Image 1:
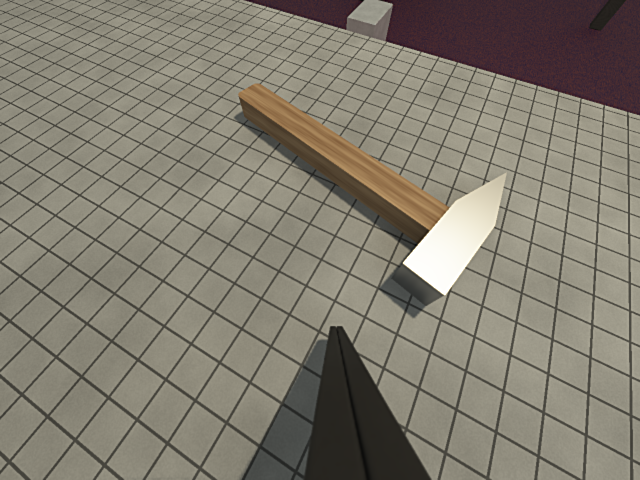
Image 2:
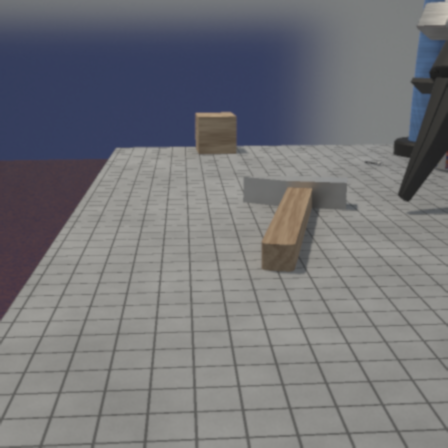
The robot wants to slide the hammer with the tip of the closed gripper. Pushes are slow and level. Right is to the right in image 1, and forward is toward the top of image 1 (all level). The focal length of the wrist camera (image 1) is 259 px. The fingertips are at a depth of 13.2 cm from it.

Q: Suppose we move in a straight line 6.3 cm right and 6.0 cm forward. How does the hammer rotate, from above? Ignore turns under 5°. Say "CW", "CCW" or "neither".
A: neither
